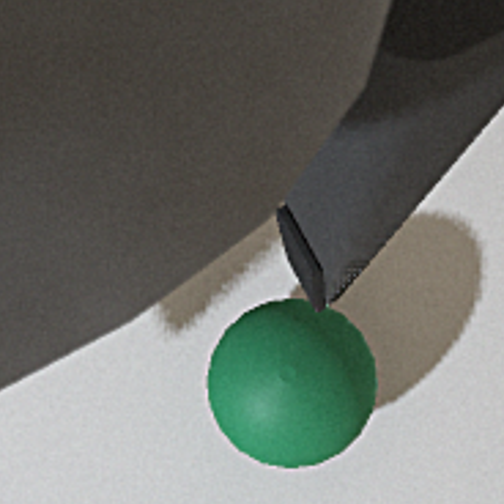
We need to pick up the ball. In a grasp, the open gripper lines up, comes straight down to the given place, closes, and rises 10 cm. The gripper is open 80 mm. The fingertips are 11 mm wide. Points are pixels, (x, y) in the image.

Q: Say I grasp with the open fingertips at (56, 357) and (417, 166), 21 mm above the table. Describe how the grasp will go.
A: The fingers miss it, and close on air.
